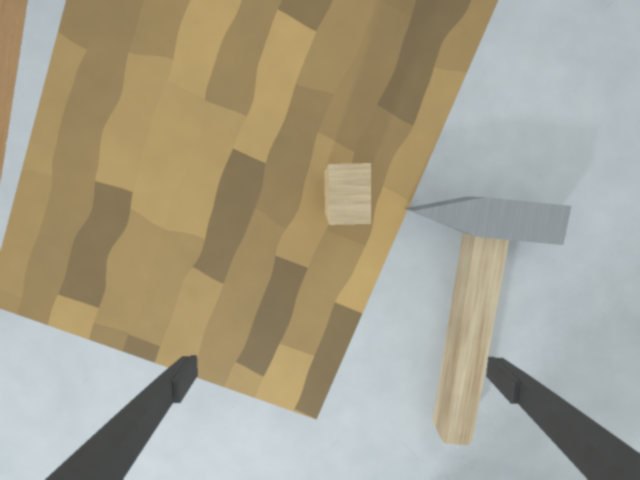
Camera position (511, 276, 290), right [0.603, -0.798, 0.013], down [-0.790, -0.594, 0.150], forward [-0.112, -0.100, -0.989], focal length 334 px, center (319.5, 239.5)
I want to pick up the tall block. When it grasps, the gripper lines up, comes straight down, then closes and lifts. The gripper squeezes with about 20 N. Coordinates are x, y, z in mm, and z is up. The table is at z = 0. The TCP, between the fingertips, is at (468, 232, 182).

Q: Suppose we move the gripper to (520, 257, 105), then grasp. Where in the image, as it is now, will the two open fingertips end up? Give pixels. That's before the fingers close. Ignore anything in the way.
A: (263, 195) and (445, 197)

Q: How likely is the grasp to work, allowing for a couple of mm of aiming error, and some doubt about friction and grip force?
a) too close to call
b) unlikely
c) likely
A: b
